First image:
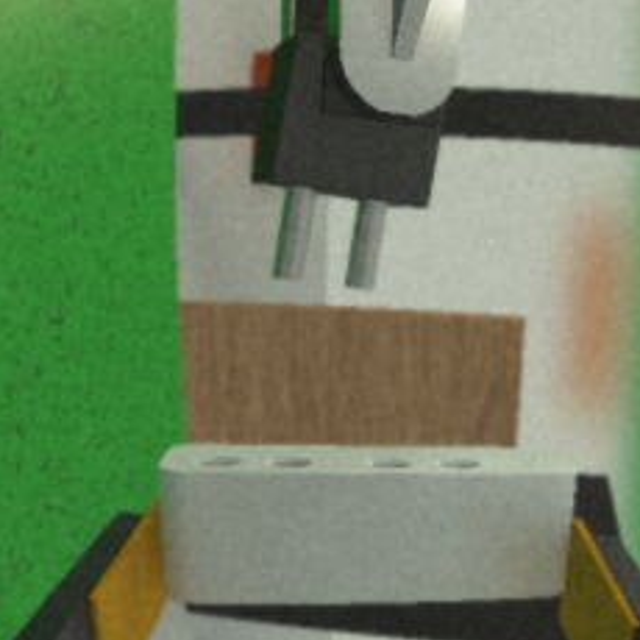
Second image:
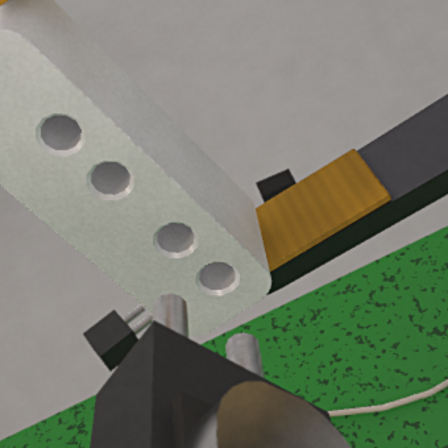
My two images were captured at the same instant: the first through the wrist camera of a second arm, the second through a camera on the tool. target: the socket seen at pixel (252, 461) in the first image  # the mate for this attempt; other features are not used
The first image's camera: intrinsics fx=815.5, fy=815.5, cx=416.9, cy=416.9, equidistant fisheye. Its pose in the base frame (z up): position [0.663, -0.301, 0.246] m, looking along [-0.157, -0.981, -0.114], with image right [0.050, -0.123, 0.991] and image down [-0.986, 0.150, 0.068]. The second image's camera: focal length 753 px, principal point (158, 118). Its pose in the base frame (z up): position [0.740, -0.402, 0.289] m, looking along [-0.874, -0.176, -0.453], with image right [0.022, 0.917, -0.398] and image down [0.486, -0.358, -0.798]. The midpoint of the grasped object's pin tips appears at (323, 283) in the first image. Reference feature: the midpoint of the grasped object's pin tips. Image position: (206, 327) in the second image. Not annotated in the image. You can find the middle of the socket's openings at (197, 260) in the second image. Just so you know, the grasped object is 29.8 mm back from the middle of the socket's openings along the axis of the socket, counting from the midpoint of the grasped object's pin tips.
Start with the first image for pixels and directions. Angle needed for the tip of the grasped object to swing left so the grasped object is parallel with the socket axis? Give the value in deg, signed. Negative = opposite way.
-6.5
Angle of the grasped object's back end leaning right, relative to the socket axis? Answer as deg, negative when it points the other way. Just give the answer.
6.5
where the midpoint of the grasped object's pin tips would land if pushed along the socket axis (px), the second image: (193, 201)
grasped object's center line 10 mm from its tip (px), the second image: (210, 378)
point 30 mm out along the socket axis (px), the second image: (211, 394)
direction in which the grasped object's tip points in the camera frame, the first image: [-0.16, 0.97, 0.19]
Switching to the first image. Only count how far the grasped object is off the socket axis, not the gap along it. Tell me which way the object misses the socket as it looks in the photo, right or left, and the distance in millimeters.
Right, 11 millimeters
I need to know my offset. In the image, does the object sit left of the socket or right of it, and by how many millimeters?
Right of it, 11 mm
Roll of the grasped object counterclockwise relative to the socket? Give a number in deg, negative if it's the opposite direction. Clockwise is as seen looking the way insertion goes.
16.7
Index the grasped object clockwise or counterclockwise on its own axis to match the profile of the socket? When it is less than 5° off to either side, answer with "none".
clockwise
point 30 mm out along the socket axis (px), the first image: (256, 281)
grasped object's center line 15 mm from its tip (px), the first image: (339, 188)
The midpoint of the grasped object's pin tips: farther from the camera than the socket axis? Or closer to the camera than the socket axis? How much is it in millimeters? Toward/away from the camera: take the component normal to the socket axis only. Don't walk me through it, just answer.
8 mm closer
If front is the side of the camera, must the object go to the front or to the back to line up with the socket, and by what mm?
To the back, 8 mm.
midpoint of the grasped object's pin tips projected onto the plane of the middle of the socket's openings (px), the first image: (317, 472)
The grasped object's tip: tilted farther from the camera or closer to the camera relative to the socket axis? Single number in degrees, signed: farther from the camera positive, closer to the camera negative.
2.9
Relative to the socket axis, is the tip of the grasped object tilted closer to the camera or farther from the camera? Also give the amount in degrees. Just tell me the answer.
2.9° farther
